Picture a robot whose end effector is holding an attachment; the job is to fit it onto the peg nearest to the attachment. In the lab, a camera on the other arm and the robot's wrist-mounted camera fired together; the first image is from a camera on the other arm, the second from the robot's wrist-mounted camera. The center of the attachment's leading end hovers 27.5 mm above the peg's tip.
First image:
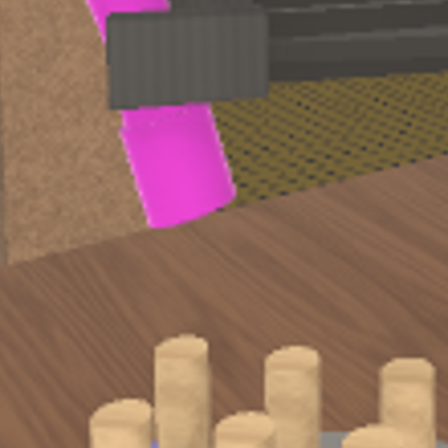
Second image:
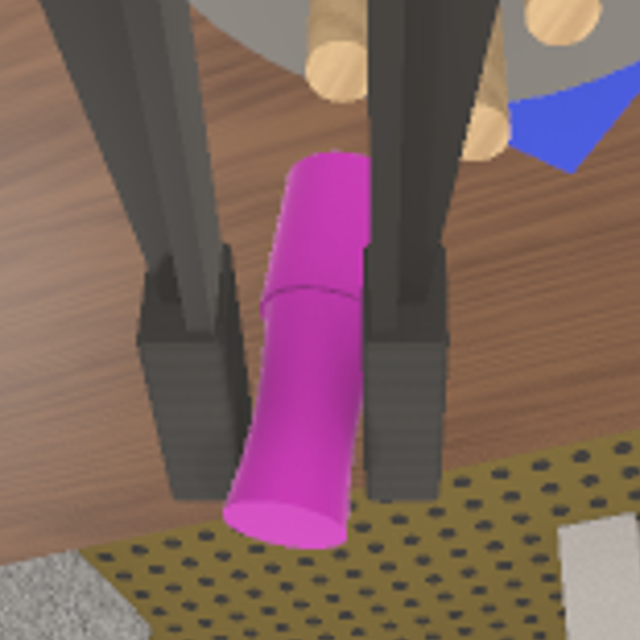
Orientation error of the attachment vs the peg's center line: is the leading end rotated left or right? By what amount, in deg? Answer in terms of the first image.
right, 15 degrees
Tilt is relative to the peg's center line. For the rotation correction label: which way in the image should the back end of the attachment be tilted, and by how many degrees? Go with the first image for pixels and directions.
Right, 15°
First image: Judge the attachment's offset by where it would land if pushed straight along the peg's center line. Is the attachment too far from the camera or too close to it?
Too close to the camera, by 1.7 mm.
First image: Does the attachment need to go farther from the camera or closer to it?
Farther from the camera, by 1.7 mm.
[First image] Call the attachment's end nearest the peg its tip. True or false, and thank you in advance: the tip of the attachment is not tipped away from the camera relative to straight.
True
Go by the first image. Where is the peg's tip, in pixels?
(181, 349)
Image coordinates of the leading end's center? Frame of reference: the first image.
(193, 210)
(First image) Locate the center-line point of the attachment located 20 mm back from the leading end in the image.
(161, 107)
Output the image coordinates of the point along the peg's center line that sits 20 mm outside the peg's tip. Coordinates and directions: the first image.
(178, 247)
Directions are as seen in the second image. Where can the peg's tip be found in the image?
(341, 72)
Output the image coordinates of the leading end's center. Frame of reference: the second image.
(351, 191)
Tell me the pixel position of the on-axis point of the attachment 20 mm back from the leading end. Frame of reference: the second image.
(323, 331)
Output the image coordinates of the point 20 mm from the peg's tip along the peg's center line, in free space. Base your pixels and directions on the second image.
(338, 168)
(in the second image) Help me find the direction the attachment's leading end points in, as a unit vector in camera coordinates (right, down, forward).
[0.16, -0.94, 0.30]
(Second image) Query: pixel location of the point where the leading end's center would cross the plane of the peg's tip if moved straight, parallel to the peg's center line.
(353, 54)
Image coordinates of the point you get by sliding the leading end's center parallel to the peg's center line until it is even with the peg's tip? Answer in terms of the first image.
(197, 351)
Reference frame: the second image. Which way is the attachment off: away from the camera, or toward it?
toward
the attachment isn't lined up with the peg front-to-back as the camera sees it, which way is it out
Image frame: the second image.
forward, toward the camera
